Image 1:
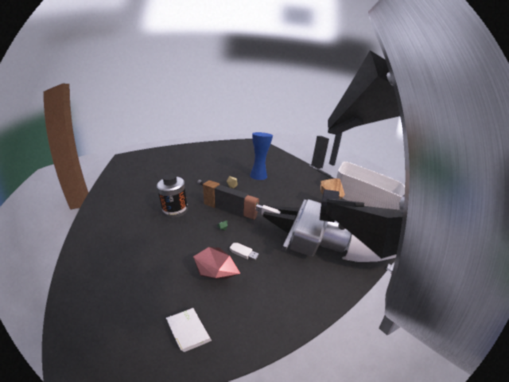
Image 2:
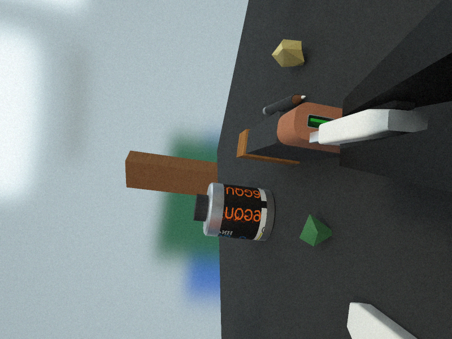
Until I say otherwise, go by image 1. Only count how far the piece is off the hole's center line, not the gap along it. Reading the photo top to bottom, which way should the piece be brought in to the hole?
Toward the top
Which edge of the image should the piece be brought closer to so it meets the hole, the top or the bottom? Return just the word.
top
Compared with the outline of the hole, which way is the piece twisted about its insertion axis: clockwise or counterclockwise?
It's twisted counterclockwise.
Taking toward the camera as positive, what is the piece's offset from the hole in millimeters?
6.4 mm
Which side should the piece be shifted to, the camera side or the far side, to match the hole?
The far side, 6.4 mm.
